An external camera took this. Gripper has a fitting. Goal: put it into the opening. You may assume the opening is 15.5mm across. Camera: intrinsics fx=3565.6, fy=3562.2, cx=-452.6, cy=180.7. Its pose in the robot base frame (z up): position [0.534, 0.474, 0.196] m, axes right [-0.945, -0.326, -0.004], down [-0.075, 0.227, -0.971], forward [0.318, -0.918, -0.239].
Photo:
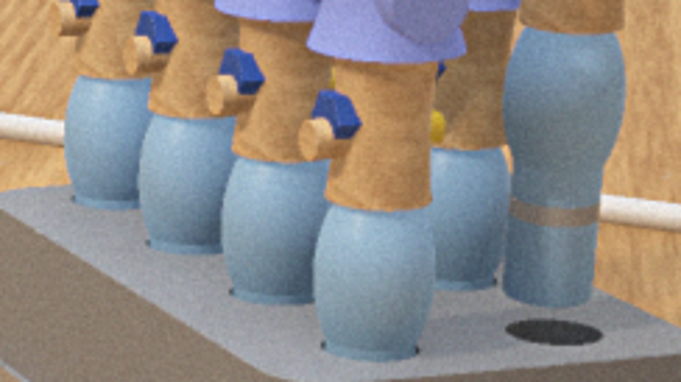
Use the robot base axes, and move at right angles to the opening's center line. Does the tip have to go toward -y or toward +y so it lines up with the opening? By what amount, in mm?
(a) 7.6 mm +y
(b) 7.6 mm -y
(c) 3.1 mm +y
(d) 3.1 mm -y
c

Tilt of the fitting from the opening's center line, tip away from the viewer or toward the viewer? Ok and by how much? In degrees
3° away

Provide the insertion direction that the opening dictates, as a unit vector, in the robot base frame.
[0.00, 0.00, -1.00]

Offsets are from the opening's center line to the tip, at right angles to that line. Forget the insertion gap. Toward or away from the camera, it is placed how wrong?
Too far away from the camera

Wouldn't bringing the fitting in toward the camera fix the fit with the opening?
Yes

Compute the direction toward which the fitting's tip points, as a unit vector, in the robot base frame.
[0.02, -0.05, -1.00]
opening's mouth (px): (554, 332)
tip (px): (546, 294)
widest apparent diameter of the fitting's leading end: 86 px
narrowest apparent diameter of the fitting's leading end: 25 px
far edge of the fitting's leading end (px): (547, 281)
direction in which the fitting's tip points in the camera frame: [0.00, 0.96, 0.29]
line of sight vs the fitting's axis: 72°
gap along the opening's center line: 5.4 mm
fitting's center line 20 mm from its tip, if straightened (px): (554, 175)
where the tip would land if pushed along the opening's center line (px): (544, 326)
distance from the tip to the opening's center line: 3.6 mm
